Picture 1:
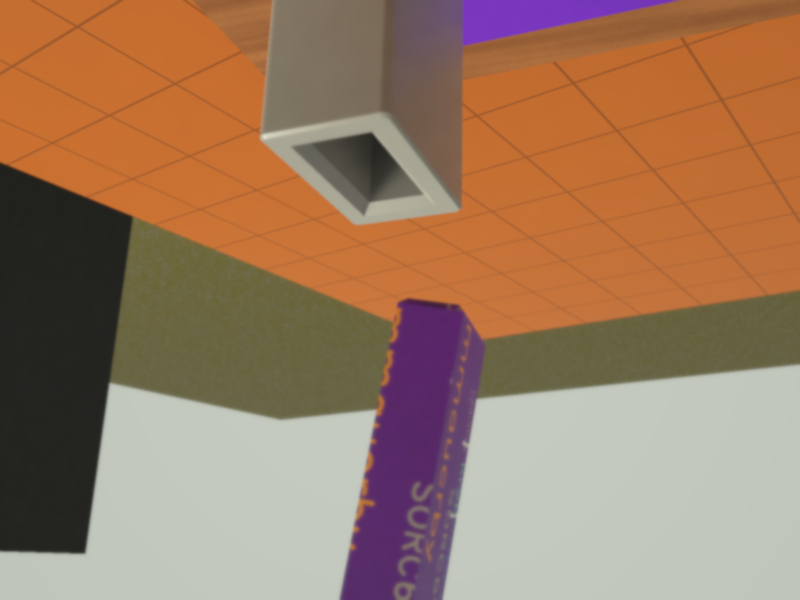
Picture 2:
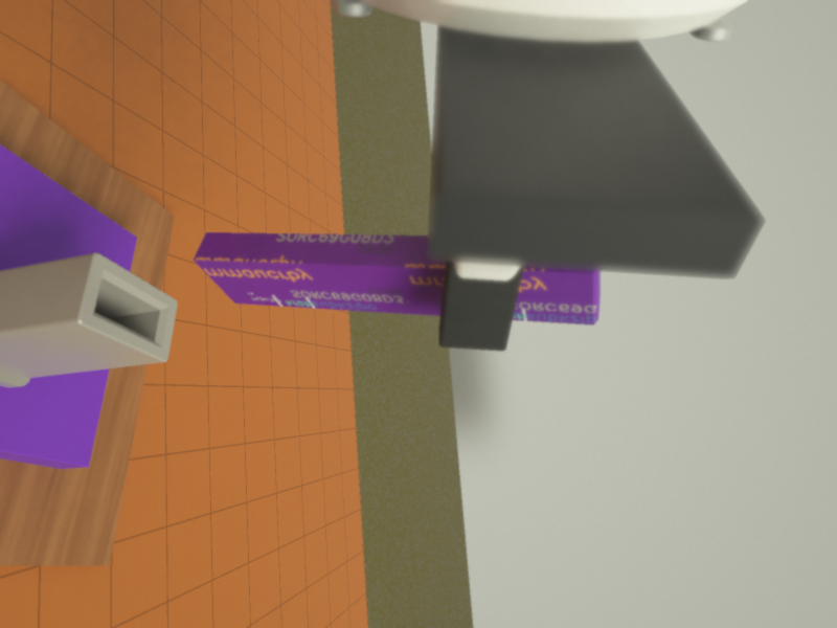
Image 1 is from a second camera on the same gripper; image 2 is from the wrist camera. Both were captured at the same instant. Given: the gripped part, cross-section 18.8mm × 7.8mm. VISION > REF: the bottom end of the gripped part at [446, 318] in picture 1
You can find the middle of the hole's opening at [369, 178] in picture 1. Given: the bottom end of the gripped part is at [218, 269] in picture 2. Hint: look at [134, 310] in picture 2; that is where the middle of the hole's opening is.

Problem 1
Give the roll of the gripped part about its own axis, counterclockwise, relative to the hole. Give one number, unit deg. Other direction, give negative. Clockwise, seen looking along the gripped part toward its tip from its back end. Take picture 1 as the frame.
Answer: -8.7

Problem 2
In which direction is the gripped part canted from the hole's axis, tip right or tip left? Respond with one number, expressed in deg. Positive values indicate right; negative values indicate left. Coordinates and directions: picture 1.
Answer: 9.2

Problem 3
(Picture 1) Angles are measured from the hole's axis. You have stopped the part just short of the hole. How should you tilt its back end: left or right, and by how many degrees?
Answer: Right, 9.2°

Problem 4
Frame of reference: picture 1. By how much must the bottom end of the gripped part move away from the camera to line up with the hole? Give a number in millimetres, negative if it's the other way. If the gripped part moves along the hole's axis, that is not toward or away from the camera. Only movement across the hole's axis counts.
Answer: 0.3

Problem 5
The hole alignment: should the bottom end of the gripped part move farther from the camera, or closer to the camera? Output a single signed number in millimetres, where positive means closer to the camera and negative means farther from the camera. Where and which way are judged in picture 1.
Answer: -0.3

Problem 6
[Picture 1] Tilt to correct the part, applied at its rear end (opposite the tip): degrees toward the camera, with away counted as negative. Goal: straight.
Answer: 5.2°

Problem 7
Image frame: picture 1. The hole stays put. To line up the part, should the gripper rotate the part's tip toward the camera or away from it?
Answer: Rotate the tip 5.2° away from the camera.

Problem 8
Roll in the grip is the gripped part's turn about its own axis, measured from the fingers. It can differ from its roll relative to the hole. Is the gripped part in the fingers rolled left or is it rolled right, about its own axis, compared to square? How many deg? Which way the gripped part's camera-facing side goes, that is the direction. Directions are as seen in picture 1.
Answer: Left, 16.1°
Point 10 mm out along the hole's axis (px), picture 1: [365, 248]
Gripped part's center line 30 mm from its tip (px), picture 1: [401, 565]
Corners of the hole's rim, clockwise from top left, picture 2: [107, 277], [164, 309], [159, 340], [99, 311]
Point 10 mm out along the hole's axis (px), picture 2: [169, 305]
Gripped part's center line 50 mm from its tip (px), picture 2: [412, 276]
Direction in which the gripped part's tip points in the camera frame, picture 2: [-0.95, -0.06, 0.32]
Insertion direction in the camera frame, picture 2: [-0.95, 0.12, 0.27]
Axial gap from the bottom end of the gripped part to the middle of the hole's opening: 19.2 mm
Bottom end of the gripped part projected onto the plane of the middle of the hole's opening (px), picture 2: [152, 280]
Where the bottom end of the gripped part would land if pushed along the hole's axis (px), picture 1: [447, 179]
